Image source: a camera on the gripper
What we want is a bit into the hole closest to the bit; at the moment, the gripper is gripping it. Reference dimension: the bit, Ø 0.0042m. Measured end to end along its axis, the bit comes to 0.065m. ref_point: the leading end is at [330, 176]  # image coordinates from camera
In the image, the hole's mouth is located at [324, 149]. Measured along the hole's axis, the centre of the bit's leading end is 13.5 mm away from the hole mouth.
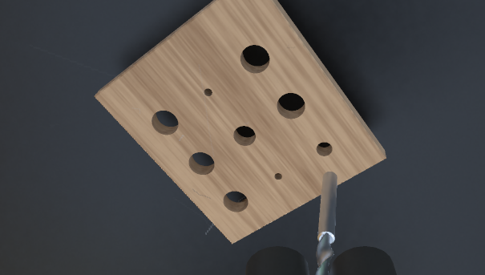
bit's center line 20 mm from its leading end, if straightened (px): [330, 217]
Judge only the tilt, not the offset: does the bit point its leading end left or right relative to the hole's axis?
right
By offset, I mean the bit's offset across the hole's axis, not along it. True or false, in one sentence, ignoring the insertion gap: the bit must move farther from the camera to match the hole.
False, it must not move farther from the camera.
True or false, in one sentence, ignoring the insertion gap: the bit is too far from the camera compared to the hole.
True, it is too far from the camera.
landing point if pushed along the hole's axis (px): [329, 153]
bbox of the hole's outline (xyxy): [316, 142, 332, 156]
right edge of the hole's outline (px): [332, 149]
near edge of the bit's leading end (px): [329, 171]
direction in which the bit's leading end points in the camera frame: [0.14, -0.52, 0.84]
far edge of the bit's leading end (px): [330, 181]
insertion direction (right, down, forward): [0.10, -0.52, 0.85]
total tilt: 2.5°
